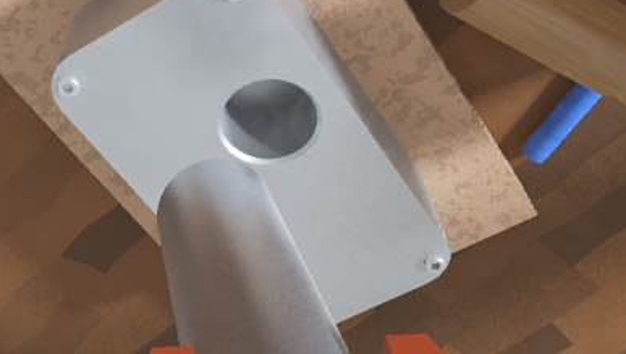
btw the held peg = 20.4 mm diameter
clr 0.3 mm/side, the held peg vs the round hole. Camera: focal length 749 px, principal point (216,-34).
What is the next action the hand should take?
Tilt the held peg's tail end 11° left and 13° to the far side, pivoting on its tip. Shift the held peg 11.9 mm right and 4.6 mm to the far side. Then slide it straight in.
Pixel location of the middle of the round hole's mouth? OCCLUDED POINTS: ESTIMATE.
(269,123)
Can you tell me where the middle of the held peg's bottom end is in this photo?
(212,206)
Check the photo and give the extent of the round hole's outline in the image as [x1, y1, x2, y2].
[221, 82, 317, 161]
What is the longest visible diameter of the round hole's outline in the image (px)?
97 px
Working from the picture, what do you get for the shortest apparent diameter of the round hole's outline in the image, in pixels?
78 px
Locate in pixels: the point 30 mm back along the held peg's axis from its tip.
(248,314)
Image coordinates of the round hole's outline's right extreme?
(318,121)
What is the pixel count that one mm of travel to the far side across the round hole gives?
3.8
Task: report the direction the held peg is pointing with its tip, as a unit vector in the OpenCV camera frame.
[-0.17, -0.20, 0.97]
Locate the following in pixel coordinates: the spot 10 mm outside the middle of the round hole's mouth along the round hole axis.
(272,153)
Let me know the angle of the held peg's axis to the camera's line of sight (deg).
31°
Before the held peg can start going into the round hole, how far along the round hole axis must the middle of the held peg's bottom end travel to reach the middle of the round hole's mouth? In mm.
29.2 mm
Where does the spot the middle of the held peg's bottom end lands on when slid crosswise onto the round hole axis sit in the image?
(279,222)
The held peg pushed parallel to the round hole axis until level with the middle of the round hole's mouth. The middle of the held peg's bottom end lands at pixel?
(213,108)
